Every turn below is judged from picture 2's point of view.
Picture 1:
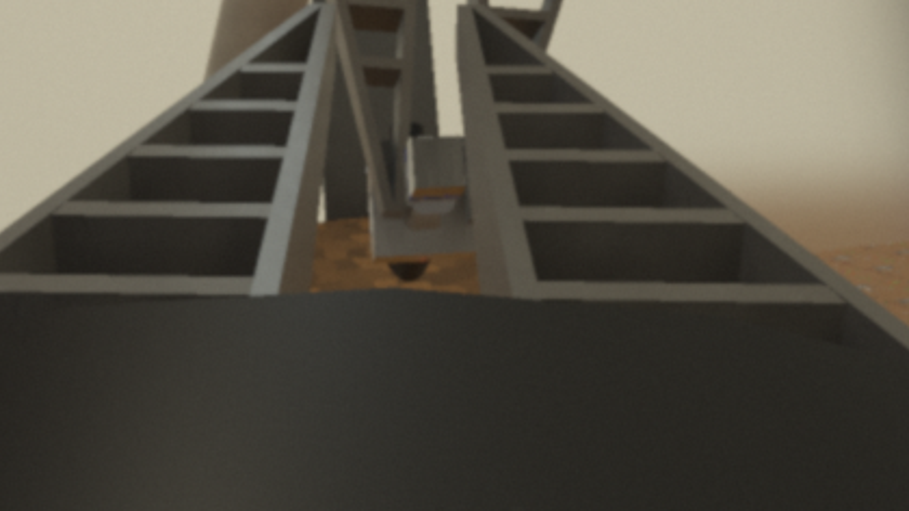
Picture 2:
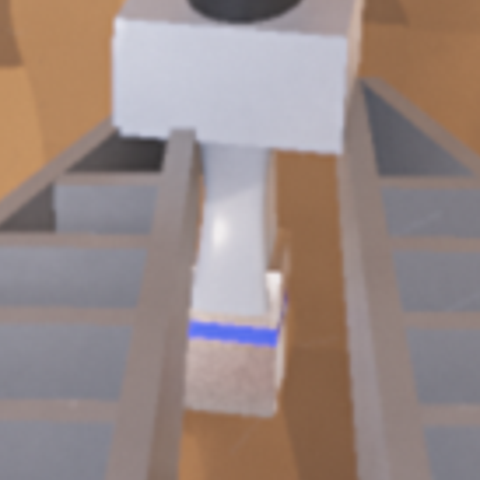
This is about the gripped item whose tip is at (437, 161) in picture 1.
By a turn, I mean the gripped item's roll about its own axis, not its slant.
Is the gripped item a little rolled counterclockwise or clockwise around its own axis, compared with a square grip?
Clockwise
